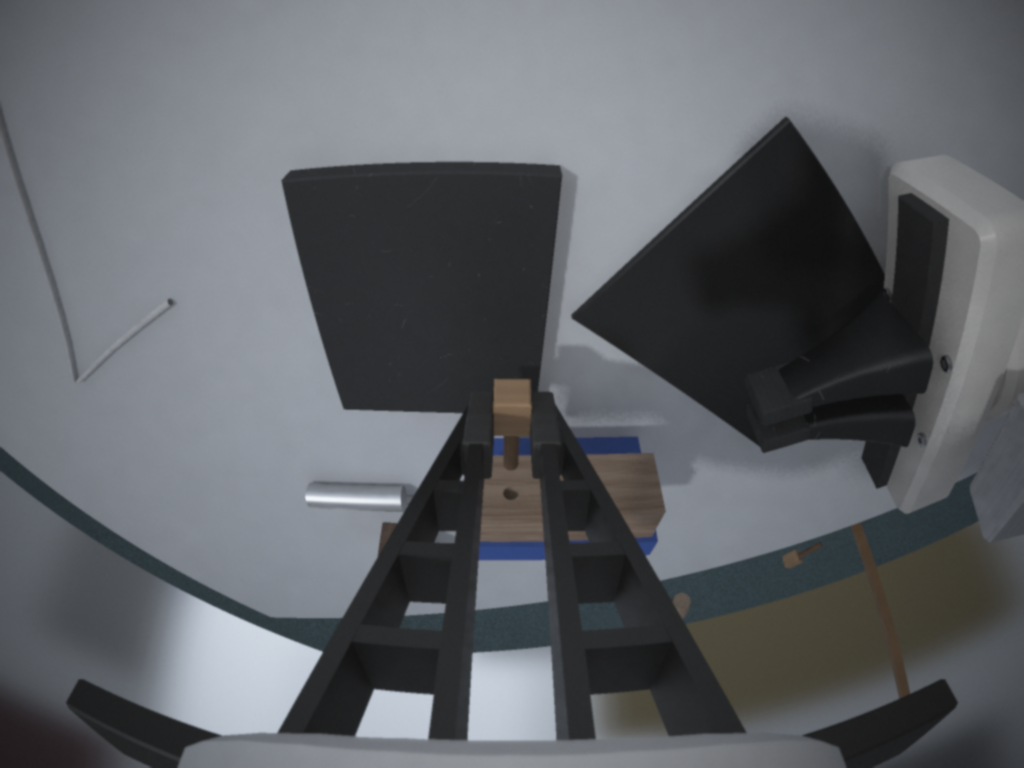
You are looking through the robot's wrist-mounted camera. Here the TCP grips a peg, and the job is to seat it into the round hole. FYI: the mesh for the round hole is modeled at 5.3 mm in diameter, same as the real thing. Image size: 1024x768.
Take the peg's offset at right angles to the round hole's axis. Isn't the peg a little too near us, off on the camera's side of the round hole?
No

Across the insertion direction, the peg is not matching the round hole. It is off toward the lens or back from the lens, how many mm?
Back from the lens, 2.7 mm.

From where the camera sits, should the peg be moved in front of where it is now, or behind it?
in front
